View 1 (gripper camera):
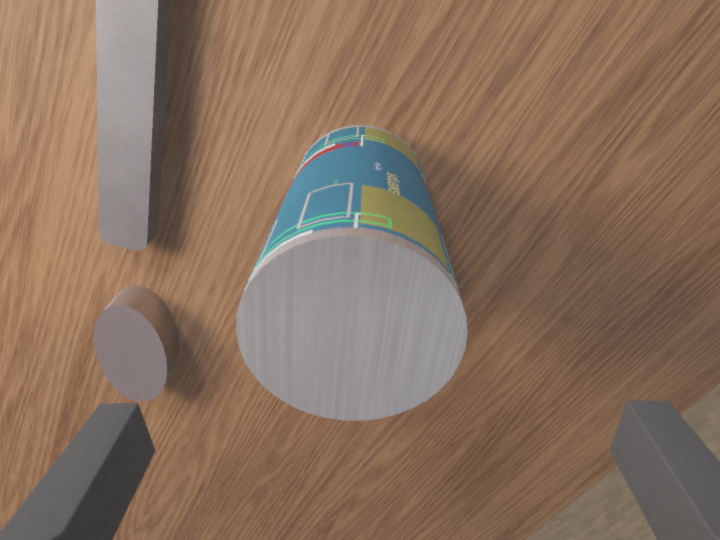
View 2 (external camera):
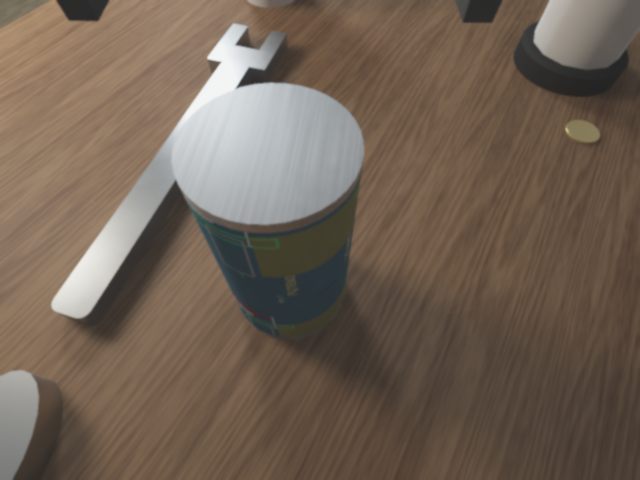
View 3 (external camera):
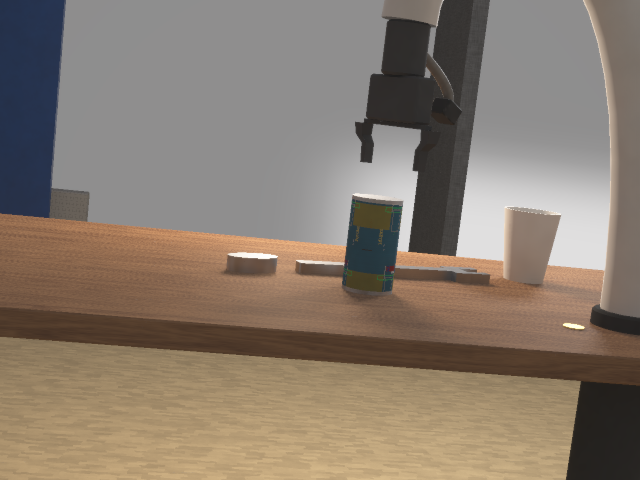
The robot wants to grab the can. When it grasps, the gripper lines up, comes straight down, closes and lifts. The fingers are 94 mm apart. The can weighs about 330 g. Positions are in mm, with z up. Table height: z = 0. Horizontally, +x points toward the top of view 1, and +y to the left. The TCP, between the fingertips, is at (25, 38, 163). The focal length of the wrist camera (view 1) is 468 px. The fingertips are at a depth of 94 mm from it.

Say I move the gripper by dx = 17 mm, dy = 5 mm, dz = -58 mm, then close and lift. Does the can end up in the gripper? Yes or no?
No
